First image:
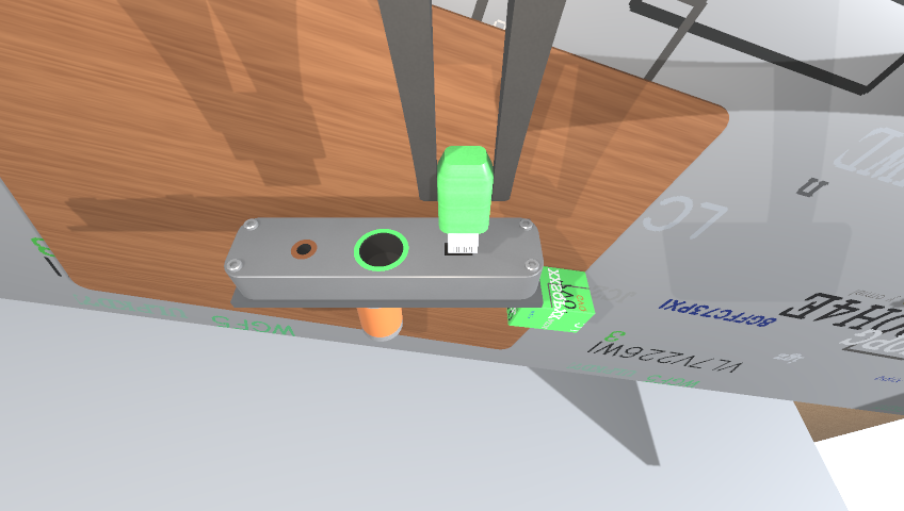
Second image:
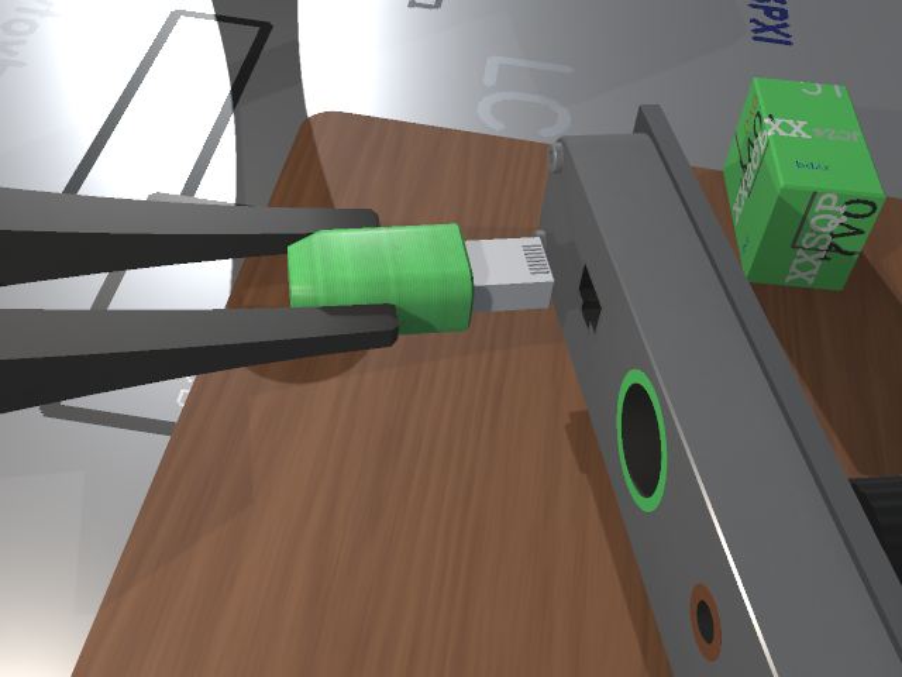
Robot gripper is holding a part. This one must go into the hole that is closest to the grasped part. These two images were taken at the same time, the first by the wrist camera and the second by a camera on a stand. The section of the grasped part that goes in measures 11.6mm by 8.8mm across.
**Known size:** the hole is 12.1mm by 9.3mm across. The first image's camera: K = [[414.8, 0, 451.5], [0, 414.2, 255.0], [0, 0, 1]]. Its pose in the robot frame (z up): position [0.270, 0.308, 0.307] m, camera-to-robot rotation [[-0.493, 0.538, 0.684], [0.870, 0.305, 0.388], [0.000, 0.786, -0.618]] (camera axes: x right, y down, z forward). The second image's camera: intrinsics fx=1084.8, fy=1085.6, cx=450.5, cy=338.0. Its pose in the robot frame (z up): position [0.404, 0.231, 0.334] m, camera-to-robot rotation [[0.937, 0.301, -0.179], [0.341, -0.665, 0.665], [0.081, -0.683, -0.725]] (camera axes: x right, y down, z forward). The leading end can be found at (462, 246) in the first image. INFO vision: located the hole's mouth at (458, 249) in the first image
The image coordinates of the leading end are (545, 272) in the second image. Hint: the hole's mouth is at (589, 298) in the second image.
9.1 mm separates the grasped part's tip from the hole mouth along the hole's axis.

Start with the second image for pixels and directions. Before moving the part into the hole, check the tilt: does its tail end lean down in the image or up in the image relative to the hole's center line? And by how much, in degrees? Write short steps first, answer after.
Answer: Leading end at (545, 272)
30 mm back along its center line: (380, 281)
If it were straight, that would be at (380, 281)
The difference has a component of 0.0 px up in the image
At about 5.7 px/mm, that's 0.0 / 5.7 = 0.0 mm
Its tail end leans asin(0.0 / 30) = 0° that way
Final answer: 0°

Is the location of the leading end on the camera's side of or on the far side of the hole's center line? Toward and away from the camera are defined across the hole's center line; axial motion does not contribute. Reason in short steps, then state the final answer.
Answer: The second image: leading end at (545, 272), hole at (589, 298)
The first image: leading end at (462, 246), hole at (458, 249)
Let g be the gap along the axis, d the offset away from the second image's camera, and s the offset downward in the second image
s ≈ -5.3 mm
In the second image it looks 7.7 mm out along the axis: 0.95 g + 0.3 d = 7.7
In the first image it looks 1.6 mm across the axis (right is positive): 0.69 d - 0.72 s = 1.6
Solving: g = 9.1 mm, d = -3.2 mm
Final answer: camera's side

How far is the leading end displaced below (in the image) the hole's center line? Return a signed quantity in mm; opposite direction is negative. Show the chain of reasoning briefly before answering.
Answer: Leading end at (545, 272), hole at (589, 298)
Gap along the axis ≈ 9.1 mm
Pushed straight in, it lands at (593, 269)
Its miss has a component of 28.9 px up in the image
Scale that way ≈ 5.46 px/mm
Offset = 28.9 / 5.46 = 5.3 mm
Final answer: -5.3

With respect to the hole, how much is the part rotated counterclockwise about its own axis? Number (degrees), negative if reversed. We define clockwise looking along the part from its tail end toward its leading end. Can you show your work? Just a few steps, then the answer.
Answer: Across its leading end, its midline runs from (541, 289) to (548, 254)
Matched to the hole, that would run from (541, 289) to (548, 254)
So it's rolled about 0°
Final answer: 0
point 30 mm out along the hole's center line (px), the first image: (459, 198)
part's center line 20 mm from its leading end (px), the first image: (463, 211)
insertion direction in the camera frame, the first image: [0.00, 0.62, 0.79]
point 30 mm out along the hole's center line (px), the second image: (430, 308)
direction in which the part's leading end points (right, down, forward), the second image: [0.98, -0.07, 0.17]
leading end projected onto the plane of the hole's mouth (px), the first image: (462, 260)

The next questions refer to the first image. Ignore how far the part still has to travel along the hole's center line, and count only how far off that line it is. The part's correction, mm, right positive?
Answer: -1.7 mm

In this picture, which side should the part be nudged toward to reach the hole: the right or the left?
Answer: It should be nudged toward the left.
